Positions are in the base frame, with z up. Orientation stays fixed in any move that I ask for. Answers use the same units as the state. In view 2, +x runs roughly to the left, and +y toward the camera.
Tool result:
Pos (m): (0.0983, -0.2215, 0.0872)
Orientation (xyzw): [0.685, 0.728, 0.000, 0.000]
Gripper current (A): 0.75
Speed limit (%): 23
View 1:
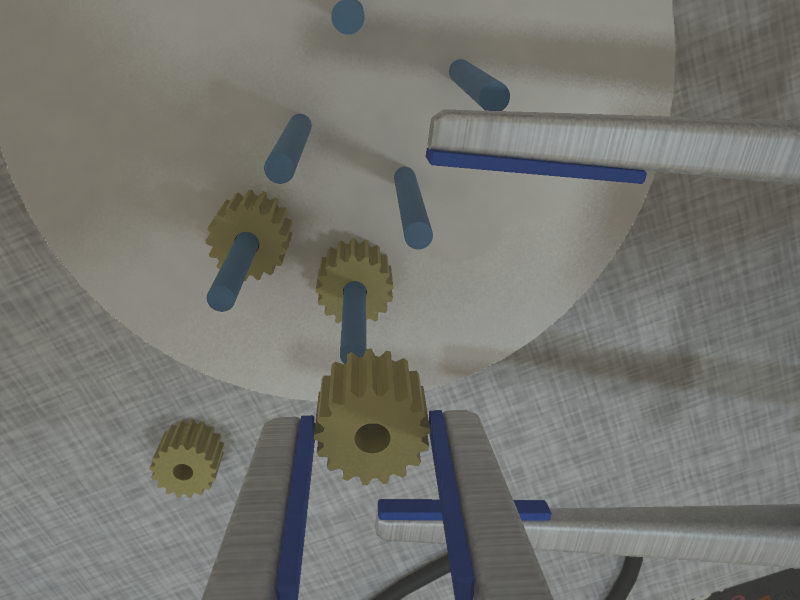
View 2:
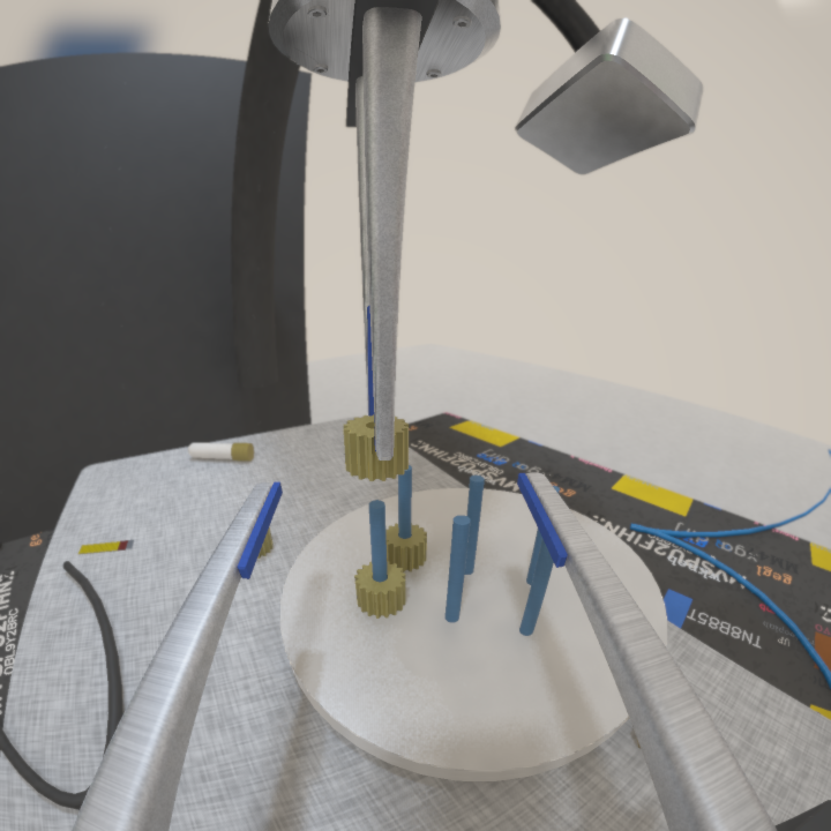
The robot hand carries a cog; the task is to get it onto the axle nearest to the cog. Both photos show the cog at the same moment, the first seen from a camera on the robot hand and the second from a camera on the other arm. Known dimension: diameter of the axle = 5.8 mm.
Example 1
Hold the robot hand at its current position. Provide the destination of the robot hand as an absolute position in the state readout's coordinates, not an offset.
(0.0983, -0.2215, 0.0872)

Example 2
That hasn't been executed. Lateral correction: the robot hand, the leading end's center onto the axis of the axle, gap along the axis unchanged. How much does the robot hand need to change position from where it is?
(0.0004, -0.0037, 0.0000)
